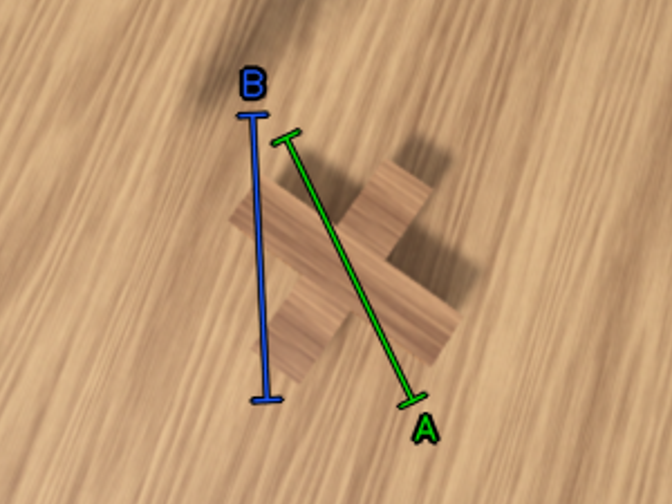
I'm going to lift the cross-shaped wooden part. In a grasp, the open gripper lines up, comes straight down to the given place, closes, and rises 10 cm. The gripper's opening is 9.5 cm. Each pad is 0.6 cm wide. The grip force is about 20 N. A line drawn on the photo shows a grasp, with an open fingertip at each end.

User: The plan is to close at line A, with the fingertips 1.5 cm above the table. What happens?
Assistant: It's held firmly, and lifts cleanly.
